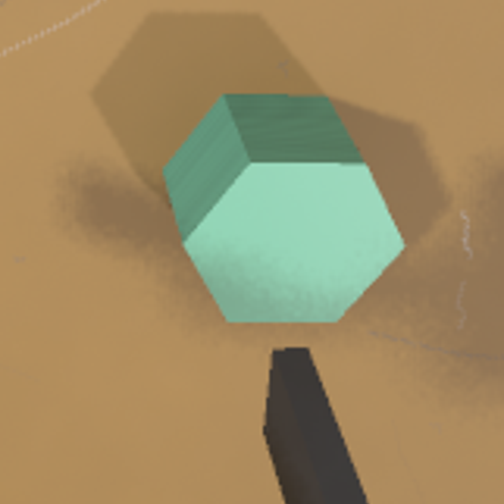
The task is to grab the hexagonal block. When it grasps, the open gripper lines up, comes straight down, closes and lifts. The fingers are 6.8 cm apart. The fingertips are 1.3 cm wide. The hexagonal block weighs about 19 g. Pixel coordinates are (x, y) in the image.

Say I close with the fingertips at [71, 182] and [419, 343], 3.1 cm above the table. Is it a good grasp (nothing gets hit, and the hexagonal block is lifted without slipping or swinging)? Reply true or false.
false
